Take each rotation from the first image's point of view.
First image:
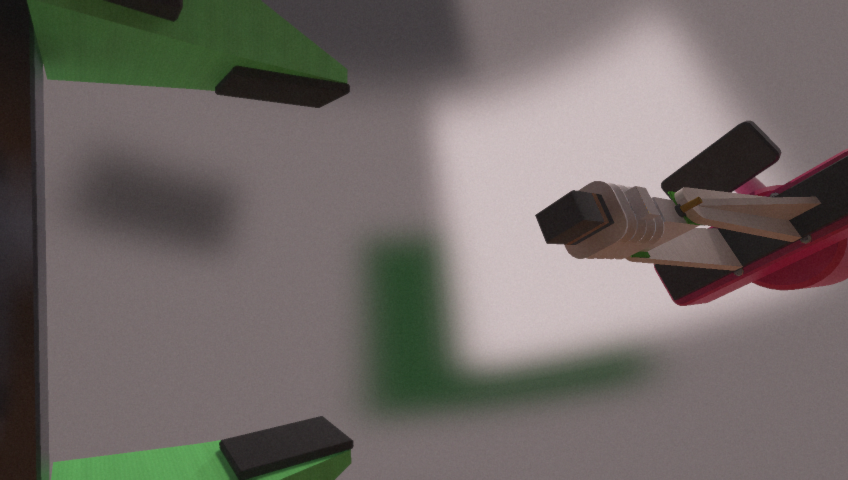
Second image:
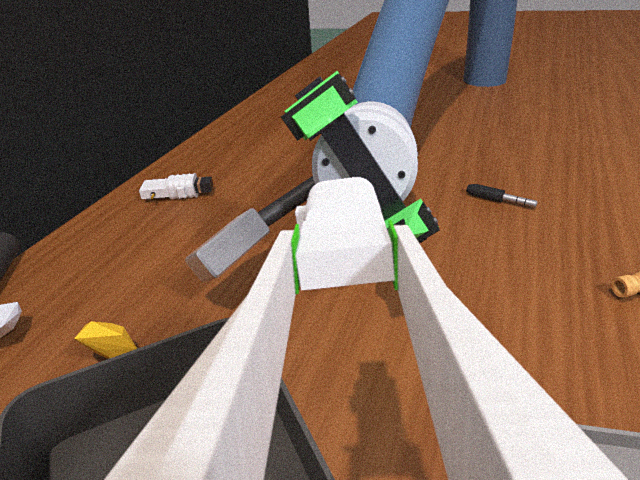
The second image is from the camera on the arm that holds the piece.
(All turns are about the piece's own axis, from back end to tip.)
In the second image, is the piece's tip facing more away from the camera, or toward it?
away
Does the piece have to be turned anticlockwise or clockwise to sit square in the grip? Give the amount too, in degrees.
anticlockwise, 4°
